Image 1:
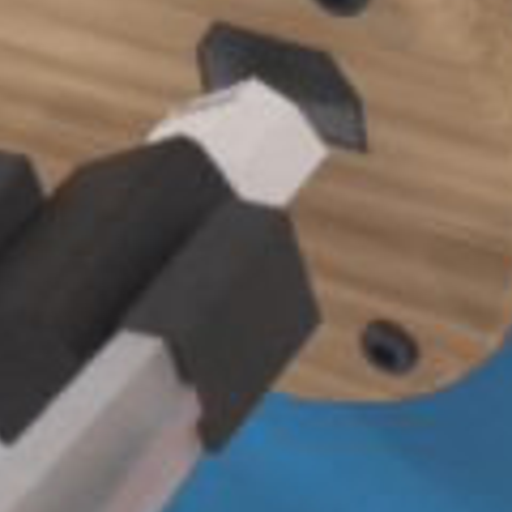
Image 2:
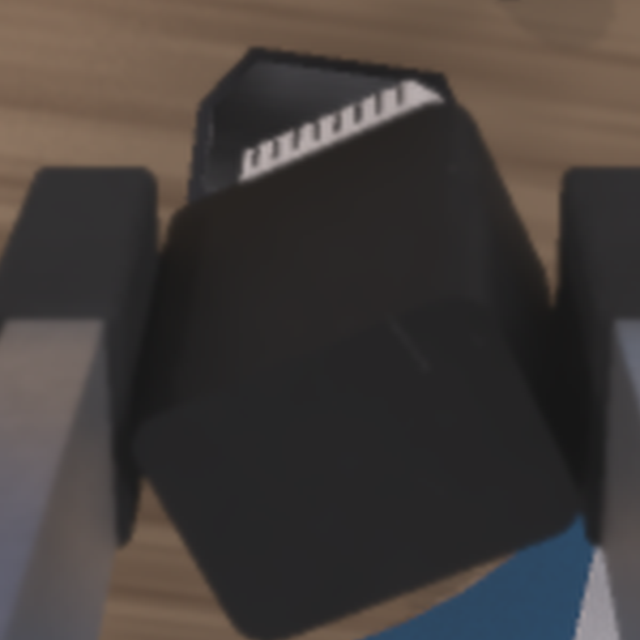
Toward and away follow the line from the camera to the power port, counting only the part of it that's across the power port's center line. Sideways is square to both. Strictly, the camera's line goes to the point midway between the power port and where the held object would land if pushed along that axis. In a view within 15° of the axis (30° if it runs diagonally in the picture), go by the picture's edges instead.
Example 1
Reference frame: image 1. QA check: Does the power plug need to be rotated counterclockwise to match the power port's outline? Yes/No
No

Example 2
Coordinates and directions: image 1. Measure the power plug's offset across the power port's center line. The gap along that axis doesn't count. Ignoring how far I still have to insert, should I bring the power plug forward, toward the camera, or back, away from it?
I should bring it back.

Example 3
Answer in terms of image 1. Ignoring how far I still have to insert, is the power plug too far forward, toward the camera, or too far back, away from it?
It's too far forward.

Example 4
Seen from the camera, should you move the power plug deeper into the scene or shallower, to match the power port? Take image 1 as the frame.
Deeper
